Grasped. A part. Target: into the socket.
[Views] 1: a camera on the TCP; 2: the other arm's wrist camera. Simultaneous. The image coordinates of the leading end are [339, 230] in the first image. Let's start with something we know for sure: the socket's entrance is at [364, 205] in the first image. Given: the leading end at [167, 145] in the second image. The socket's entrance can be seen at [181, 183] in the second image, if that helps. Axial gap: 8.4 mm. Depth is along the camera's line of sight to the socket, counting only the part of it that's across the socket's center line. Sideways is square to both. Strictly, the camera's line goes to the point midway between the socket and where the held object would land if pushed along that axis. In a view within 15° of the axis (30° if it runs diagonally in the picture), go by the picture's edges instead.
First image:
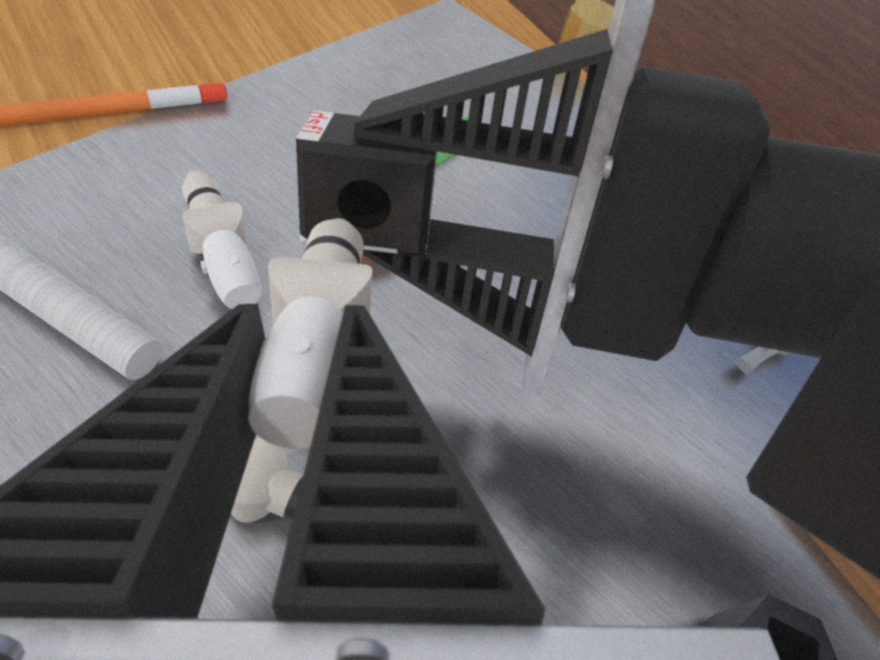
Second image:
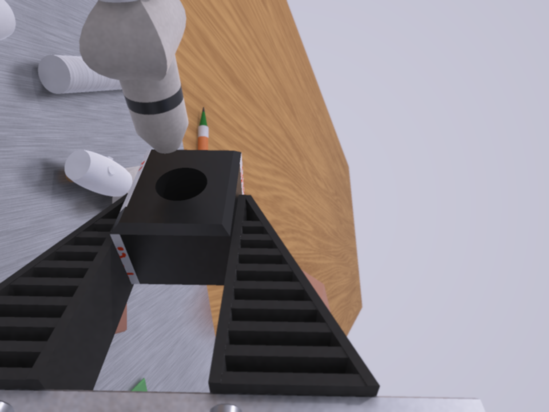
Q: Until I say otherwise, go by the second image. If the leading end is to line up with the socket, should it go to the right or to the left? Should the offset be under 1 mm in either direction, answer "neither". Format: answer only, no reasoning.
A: right

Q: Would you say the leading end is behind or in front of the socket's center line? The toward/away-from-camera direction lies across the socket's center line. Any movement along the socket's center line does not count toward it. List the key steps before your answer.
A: The second image: leading end at [167, 145], socket at [181, 183]
The first image: leading end at [339, 230], socket at [364, 205]
Let g be the gap along the axis, d the offset away from the second image's camera, and s the offset to the right in the second image
s ≈ -1.3 mm
In the second image it looks 9.7 mm out along the axis: 0.78 g + 0.63 d + 0.01 s = 9.7
In the first image it looks -3.4 mm across the axis (right is positive): -0.83 d - 0.56 s = -3.4
Solving: g = 8.4 mm, d = 5.0 mm
=> behind

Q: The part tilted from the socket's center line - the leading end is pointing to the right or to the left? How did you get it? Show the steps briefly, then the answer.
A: Leading end at [167, 145]
30 mm back along its center line: [133, 16]
If it were straight, that would be at [137, 13]
The difference has a component of 4.5 px to the left
At about 5.53 px/mm, that's 4.5 / 5.53 = 0.8 mm
Its tail end leans asin(0.8 / 30) = 2° that way, so its leading end points to the right
=> right

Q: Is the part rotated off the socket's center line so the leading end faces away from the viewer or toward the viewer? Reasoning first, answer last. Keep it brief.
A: If it were straight, the part would be seen about 57° from end-on
It's seen about 54° from end-on
Its tail end leans 57 - 54 = 3° toward the viewer, so its leading end points away from the viewer
=> away

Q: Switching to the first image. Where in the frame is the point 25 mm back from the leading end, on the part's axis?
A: [323, 293]

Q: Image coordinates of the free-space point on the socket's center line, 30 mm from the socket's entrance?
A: [341, 273]

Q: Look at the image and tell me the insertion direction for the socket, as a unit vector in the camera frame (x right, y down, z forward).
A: [0.06, -0.61, 0.79]

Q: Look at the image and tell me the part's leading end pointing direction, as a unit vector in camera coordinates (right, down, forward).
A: [0.01, -0.63, 0.78]

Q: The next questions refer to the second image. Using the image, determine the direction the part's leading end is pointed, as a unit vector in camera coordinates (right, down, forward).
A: [0.01, 0.69, 0.73]

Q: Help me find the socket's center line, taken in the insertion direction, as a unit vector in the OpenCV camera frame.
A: [0.00, 0.72, 0.69]

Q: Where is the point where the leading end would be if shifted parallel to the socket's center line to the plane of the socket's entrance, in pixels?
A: [173, 172]

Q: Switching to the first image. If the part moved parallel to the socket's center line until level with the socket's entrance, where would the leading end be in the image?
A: [346, 213]
